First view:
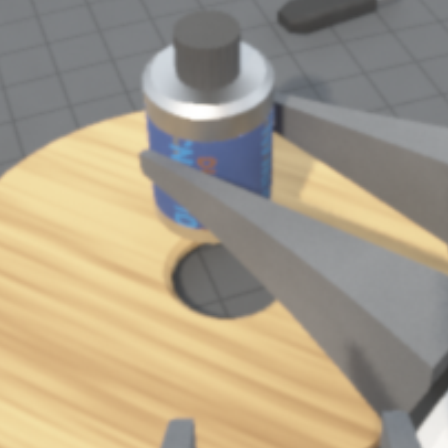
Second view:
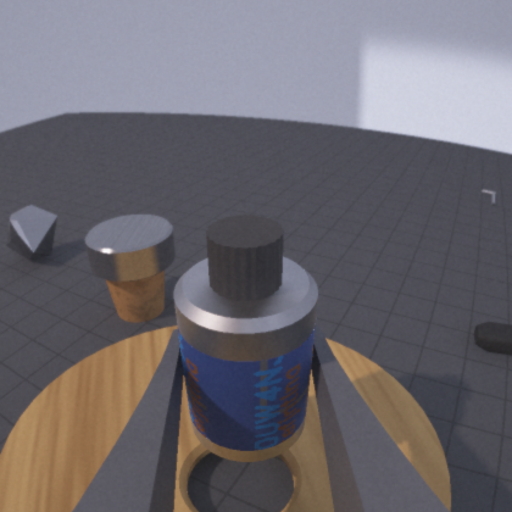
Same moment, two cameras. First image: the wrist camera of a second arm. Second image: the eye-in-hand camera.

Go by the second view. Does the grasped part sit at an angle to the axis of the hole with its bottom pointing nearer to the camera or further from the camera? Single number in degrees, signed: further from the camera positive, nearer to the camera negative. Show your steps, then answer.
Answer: If it were straight, the grasped part would be seen about 41° from end-on
It's seen about 40° from end-on
Its tail end leans 41 - 40 = 1° nearer to the camera, so its bottom points further from the camera
So: 1
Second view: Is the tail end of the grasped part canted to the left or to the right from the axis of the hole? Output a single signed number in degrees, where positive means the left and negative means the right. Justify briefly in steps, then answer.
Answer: Bottom at [248, 420]
50 mm back along its center line: [245, 264]
If it were straight, that would be at [244, 262]
The difference has a component of 1.1 px to the right
At about 4.71 px/mm, that's 1.1 / 4.71 = 0.2 mm
Its tail end leans asin(0.2 / 50) = 0° that way
So: 0
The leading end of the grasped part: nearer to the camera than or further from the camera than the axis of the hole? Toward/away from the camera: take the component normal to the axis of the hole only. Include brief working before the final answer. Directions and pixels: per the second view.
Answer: The second view: bottom at [248, 420], hole at [240, 477]
The first view: bottom at [213, 205], hole at [228, 268]
Let g be the gap along the axis, d the offset away from the second view's camera, and s the offset to the right in the second view
s ≈ 3.0 mm
In the second view it looks 16.0 mm out along the axis: 0.56 g + 0.83 d - 0.02 s = 16.0
In the first view it looks -3.3 mm across the axis (right is positive): -0.74 d + 0.67 s = -3.3
Solving: g = 18.0 mm, d = 7.2 mm
So: Further
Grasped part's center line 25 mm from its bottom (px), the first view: [210, 135]
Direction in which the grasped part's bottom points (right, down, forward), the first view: [-0.02, 0.65, 0.76]
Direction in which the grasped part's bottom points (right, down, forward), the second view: [0.02, 0.86, 0.50]
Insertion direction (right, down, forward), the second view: [0.02, 0.87, 0.49]
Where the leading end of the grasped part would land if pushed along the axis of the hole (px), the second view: [249, 458]
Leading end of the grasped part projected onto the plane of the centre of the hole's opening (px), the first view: [216, 251]
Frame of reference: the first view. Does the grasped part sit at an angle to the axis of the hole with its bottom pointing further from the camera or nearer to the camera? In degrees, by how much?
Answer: 1 deg further
